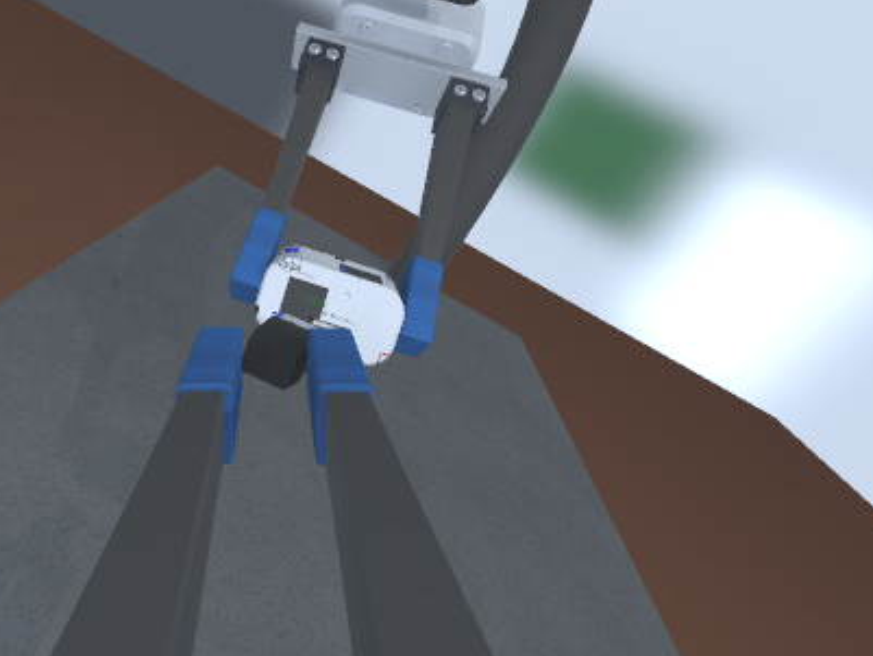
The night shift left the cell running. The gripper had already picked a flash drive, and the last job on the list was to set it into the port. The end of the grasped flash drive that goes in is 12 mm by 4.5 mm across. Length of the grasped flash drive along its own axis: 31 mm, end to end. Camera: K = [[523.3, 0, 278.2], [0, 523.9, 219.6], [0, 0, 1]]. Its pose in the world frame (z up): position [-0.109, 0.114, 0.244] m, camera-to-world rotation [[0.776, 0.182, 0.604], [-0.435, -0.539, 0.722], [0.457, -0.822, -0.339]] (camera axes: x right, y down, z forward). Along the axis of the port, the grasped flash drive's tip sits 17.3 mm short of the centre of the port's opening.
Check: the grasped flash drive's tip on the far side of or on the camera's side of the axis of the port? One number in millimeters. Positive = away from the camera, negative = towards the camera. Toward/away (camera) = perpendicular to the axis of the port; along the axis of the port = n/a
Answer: -4.6
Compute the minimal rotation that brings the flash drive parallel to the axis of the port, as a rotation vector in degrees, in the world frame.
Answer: [-2, 4, 10]
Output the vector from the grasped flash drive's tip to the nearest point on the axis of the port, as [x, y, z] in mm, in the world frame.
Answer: [5.9, -6.0, -1.7]
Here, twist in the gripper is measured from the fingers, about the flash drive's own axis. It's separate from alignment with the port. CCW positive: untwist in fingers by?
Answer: +18°
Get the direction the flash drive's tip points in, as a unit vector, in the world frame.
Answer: [0.79, 0.60, -0.12]
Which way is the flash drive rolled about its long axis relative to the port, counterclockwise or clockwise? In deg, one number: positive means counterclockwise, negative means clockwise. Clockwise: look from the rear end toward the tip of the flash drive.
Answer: -2
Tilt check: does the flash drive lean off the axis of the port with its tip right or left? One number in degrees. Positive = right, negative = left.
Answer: 11
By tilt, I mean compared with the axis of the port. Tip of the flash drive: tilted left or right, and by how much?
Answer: Right by 11°
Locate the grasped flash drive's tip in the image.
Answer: (302, 328)
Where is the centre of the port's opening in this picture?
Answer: (326, 329)
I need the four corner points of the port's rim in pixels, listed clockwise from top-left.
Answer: (309, 316), (347, 328), (342, 343), (305, 330)
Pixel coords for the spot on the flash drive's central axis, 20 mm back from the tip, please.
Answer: (281, 349)
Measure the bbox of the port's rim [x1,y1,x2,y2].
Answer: [305, 316, 347, 343]
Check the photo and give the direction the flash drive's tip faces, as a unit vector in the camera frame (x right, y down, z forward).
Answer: [0.30, -0.07, 0.95]
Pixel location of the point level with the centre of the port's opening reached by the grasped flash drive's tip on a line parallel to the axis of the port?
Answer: (306, 311)
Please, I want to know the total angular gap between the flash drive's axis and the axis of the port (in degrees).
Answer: 11
